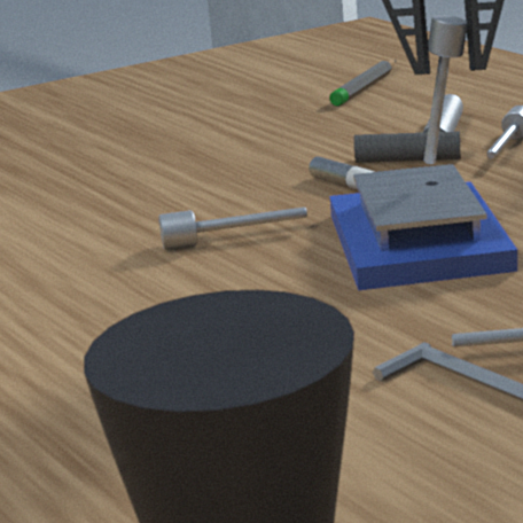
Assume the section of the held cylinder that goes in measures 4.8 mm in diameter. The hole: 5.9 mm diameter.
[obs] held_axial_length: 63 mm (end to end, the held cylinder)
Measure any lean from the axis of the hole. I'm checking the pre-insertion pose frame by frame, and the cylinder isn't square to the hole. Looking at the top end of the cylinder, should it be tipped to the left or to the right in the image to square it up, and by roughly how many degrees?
To the left, about 10°
